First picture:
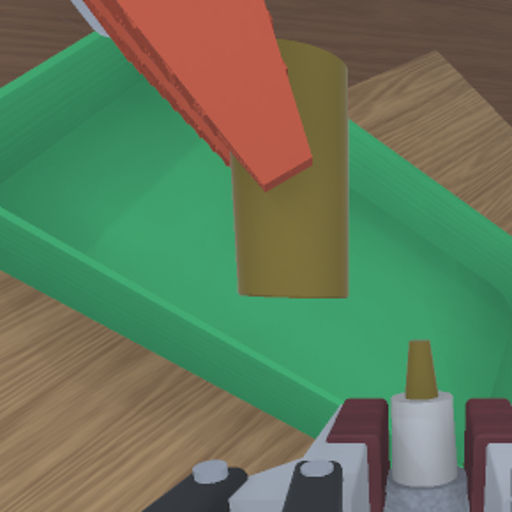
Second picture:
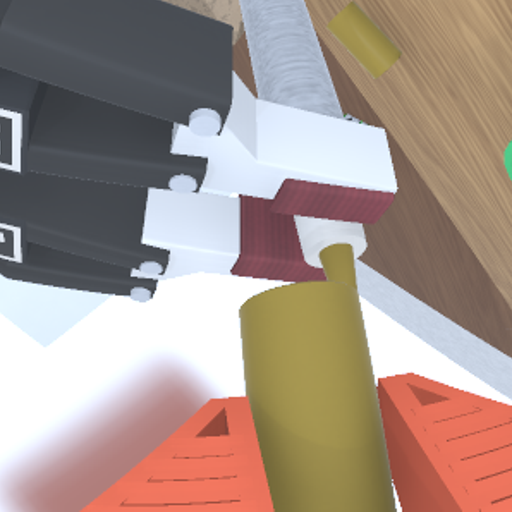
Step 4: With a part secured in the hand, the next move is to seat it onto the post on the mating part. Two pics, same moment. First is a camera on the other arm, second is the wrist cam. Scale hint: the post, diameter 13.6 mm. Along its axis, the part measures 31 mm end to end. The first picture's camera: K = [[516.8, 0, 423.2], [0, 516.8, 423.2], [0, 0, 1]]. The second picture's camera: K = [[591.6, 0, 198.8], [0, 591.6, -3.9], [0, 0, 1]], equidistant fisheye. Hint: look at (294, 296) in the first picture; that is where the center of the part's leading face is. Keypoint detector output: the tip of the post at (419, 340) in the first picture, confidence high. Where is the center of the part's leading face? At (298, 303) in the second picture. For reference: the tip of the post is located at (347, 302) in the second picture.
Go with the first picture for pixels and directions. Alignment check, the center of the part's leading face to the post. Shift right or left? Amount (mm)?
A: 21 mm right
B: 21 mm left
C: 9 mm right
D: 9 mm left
A
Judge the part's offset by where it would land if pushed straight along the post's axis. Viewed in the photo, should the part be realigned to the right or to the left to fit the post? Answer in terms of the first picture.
Right
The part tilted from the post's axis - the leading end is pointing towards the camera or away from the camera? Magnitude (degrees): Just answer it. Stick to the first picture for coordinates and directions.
1 degree away
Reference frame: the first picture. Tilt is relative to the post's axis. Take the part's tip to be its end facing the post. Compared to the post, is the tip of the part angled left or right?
Left.
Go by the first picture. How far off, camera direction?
16 mm too close to the camera.
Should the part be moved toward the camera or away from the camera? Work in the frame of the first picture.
away from the camera
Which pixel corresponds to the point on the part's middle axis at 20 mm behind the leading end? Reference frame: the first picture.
(290, 155)
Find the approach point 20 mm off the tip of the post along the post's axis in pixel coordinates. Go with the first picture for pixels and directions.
(414, 231)
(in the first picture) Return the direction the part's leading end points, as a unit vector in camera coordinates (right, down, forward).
[-0.03, 0.97, 0.26]
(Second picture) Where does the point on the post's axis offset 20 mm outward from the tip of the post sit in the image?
(370, 403)
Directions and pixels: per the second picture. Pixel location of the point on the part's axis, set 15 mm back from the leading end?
(312, 405)
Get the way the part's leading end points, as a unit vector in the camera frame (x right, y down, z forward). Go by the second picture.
[-0.04, -0.63, 0.78]
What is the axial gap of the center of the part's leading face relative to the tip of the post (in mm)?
9
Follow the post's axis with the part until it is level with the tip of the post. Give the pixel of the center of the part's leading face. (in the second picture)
(288, 248)
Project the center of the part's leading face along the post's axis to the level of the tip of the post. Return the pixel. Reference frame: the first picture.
(300, 356)
